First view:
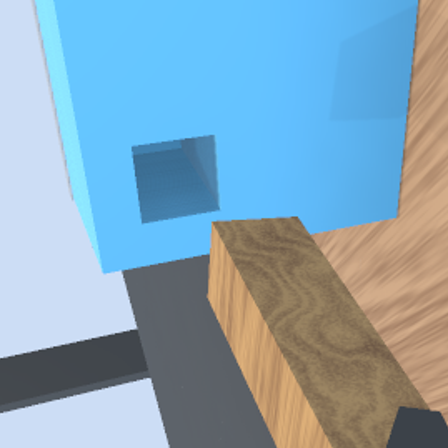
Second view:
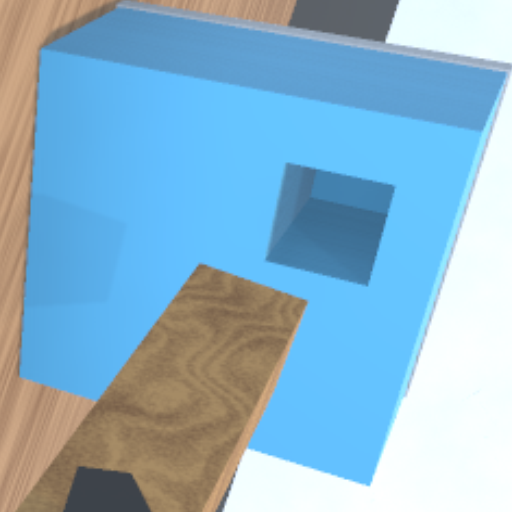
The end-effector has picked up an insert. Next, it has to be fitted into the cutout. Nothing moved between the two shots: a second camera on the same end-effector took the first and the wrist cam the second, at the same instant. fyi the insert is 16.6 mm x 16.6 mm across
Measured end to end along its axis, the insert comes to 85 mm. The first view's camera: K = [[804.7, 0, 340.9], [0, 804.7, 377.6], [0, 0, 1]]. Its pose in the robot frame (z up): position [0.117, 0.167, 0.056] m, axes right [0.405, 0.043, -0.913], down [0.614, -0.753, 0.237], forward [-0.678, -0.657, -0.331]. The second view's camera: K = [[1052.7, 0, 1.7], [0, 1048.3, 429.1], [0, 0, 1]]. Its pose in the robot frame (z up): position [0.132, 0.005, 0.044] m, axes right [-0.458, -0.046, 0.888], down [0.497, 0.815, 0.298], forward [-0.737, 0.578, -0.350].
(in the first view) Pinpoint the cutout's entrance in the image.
(178, 179)
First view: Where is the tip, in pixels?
(251, 255)
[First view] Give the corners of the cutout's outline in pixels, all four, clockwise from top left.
(131, 146), (216, 134), (221, 210), (141, 223)
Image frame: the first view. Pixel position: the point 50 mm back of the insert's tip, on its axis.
(349, 430)
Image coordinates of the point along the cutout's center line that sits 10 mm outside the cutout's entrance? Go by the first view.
(190, 200)
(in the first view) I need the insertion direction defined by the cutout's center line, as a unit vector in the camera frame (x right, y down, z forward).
[-0.40, -0.61, 0.68]
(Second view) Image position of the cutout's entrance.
(326, 224)
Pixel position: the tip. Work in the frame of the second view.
(238, 327)
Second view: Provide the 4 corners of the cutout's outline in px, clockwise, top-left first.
(284, 162), (395, 185), (367, 286), (264, 260)
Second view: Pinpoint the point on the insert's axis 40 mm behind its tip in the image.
(154, 468)
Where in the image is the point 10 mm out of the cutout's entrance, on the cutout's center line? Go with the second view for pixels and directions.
(313, 245)
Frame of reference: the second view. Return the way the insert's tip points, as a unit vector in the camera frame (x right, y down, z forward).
[0.43, -0.51, 0.75]
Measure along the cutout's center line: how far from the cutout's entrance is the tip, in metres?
0.0393 m
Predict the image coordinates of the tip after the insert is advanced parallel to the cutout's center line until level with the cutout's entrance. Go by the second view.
(302, 233)
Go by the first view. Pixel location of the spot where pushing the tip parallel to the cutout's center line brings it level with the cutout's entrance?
(193, 166)
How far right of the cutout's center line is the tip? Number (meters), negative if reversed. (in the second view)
-0.0038
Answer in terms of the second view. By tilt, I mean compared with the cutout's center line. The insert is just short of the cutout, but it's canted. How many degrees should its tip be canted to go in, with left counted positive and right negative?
-2°
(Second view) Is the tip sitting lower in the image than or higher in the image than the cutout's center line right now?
Lower
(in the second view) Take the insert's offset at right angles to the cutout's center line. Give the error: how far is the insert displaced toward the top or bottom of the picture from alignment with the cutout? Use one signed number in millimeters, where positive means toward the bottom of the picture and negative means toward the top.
+2.4 mm
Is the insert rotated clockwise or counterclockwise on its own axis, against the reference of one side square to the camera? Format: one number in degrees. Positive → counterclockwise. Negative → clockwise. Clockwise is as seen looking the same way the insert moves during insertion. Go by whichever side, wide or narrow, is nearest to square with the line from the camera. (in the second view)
10
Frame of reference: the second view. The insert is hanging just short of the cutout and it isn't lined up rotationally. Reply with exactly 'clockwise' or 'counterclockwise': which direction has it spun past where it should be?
clockwise
